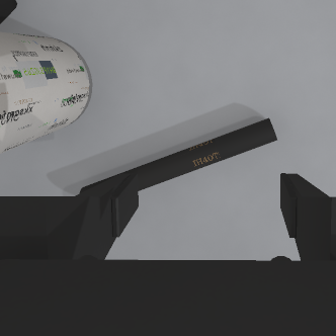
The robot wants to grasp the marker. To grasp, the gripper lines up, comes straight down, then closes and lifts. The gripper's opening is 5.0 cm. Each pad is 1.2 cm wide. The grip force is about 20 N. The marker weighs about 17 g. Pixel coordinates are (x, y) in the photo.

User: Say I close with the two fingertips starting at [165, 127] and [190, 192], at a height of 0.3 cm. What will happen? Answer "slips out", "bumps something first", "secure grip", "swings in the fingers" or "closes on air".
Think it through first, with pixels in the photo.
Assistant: Way in: clear.
The fingers overlap it by 1.3 cm from their tips.
Width at the pads: 1.5 cm
Once gripped, the pads press on it head-on.
Weight: about 17 g
Center of mass: [179, 163], 0.1 cm horizontally from the middle of where it's gripped
The pads can hold that.
Answer: secure grip
